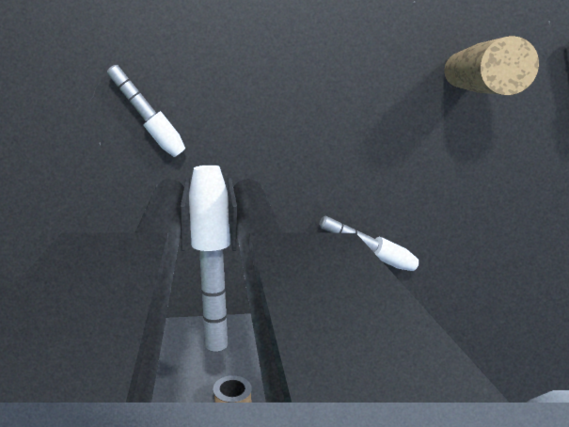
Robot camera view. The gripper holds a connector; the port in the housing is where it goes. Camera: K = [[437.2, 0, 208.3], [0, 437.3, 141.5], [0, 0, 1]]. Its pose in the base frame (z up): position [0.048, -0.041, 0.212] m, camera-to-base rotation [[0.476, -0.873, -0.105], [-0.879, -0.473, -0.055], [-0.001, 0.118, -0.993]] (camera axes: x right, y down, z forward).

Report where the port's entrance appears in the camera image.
[232, 388]
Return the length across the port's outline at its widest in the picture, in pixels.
26
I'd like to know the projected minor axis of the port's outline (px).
17
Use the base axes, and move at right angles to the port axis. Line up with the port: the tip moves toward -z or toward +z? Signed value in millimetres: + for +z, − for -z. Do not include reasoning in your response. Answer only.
4
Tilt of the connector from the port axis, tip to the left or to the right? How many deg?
0°
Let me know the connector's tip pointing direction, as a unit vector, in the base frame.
[-0.85, -0.52, 0.00]
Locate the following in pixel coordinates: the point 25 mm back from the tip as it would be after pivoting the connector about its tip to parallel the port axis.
[211, 261]
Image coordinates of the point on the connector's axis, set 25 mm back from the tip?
[211, 261]
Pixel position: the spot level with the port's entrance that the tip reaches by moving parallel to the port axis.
[218, 378]
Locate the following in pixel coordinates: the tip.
[216, 347]
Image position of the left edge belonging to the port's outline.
[219, 388]
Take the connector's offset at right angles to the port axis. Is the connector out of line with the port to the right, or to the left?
left
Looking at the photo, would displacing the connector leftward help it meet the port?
No
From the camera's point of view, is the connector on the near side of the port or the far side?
The far side.
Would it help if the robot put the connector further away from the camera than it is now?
No
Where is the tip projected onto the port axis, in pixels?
[230, 356]
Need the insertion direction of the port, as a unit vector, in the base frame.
[-0.85, -0.52, 0.00]
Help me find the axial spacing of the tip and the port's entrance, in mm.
9
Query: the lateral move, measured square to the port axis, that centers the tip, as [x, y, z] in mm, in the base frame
[2.0, -3.2, 4.5]
